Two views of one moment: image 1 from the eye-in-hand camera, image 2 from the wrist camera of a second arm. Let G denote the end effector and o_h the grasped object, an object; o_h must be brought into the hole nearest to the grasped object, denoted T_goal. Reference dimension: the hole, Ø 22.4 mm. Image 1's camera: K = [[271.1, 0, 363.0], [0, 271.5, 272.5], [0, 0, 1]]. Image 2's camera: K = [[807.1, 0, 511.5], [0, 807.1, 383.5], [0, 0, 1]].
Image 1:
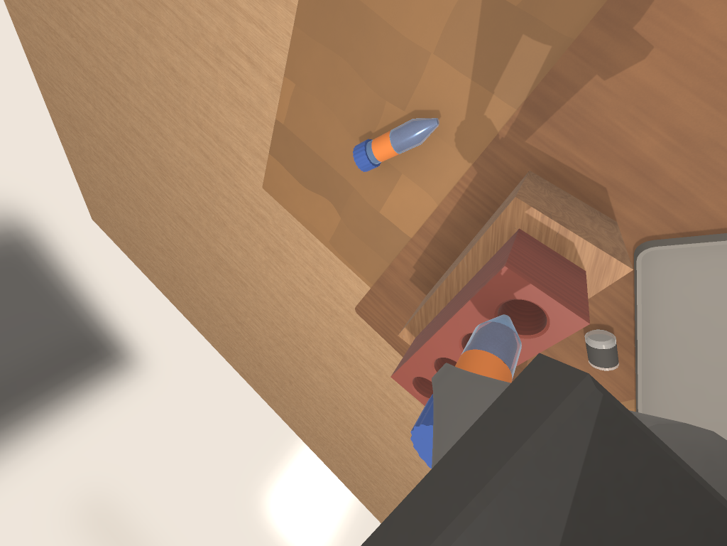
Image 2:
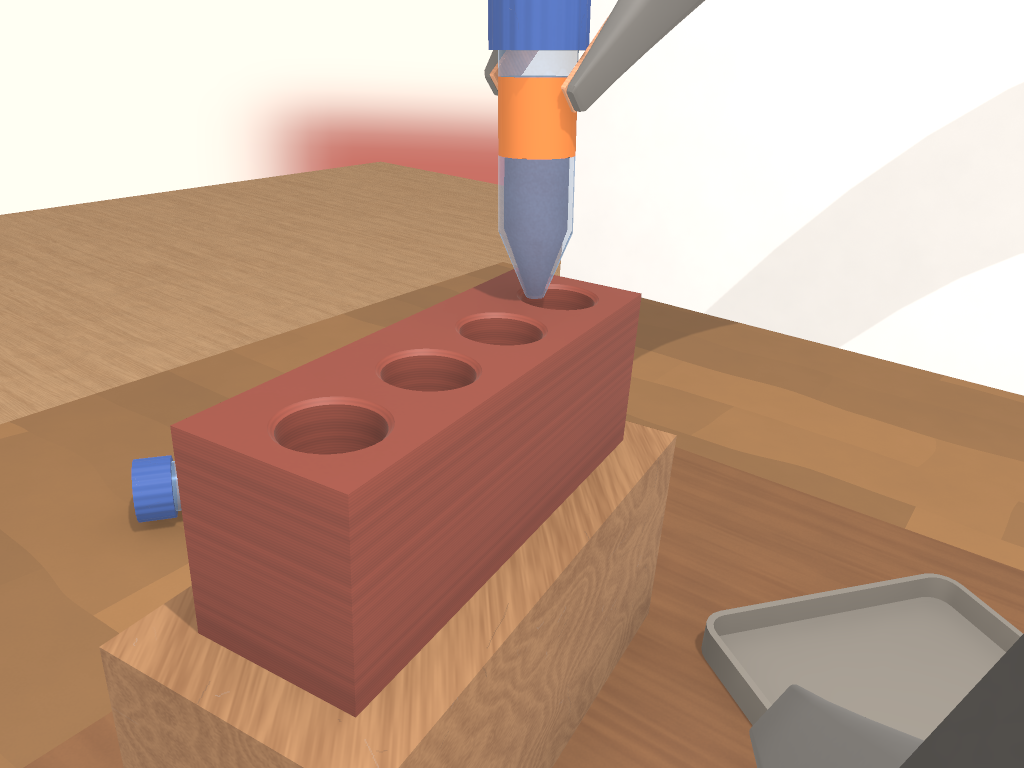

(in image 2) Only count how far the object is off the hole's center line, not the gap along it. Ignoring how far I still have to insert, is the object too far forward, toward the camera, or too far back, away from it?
It's too far forward.
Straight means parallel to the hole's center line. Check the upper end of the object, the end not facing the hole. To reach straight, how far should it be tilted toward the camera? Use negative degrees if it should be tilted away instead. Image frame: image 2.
2°
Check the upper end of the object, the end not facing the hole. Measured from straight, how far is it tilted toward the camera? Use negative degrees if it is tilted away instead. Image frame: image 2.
-2°
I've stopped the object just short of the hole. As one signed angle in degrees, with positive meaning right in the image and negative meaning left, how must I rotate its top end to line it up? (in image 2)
3°
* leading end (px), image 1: [505, 318]
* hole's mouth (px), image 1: [520, 319]
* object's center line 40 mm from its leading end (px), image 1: [484, 369]
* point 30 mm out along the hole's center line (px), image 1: [511, 359]
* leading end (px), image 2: [534, 296]
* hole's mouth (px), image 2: [557, 296]
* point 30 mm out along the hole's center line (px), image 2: [565, 196]
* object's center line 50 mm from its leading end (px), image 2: [537, 120]
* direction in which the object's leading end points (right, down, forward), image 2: [0.00, 0.93, 0.38]
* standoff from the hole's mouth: 0.3 mm
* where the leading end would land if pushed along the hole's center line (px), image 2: [534, 297]
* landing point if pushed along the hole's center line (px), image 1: [505, 318]
